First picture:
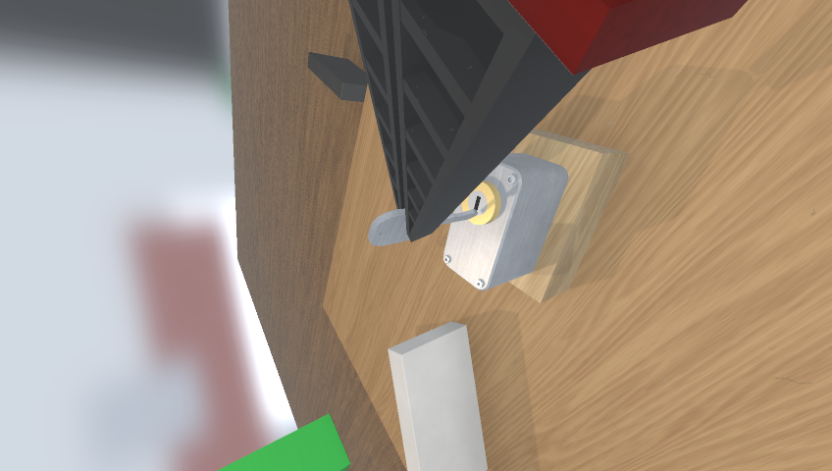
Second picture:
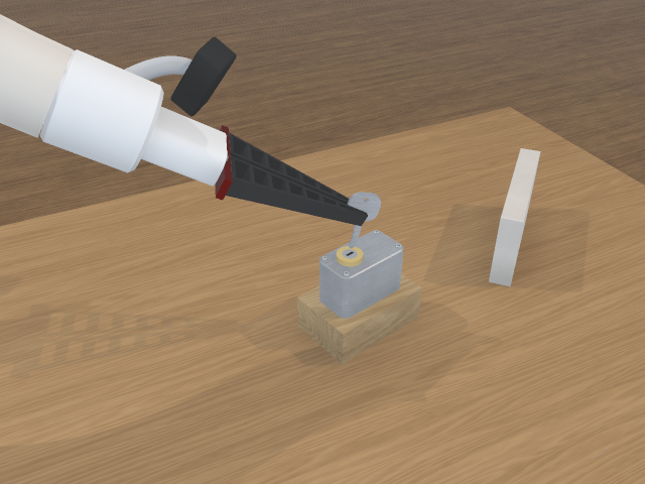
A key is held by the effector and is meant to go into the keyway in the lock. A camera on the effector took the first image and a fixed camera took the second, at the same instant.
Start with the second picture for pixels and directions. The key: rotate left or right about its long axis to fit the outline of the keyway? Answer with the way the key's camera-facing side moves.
Right
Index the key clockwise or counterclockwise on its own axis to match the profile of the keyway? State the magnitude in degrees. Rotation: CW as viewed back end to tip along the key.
Counterclockwise, 32 degrees
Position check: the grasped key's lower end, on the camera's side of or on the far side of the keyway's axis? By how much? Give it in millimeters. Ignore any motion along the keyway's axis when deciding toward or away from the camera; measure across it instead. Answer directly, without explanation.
Far side, 5.0 mm
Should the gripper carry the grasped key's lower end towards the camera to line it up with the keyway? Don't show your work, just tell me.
Yes
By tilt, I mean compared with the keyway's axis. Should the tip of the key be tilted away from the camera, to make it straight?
No
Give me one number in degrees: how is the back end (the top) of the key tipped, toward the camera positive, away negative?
+3°
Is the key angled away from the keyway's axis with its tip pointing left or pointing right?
Left
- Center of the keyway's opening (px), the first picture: (477, 203)
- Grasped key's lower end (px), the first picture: (476, 212)
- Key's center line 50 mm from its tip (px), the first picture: (386, 229)
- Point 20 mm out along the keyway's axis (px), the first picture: (449, 207)
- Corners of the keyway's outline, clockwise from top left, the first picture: (477, 195), (481, 197), (477, 210), (473, 208)
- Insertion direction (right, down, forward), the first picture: [0.79, -0.15, 0.60]
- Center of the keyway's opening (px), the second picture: (349, 253)
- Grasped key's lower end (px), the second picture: (350, 247)
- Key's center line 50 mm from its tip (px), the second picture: (365, 201)
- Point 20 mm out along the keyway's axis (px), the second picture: (350, 234)
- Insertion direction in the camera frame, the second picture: [0.00, 0.81, 0.58]
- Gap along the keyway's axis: 3.1 mm
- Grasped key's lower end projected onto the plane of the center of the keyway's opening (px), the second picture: (350, 250)
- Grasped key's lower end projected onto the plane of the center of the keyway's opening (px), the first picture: (480, 212)
